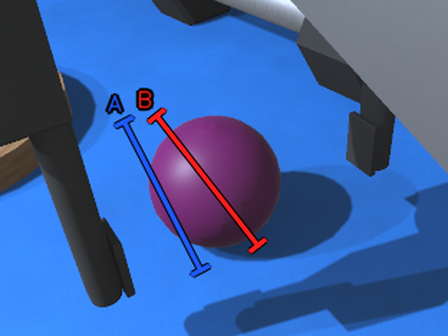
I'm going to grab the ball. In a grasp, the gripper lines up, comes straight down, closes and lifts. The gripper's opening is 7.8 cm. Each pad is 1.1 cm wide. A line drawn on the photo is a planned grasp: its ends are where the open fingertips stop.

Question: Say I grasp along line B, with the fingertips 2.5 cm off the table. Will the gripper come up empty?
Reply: No
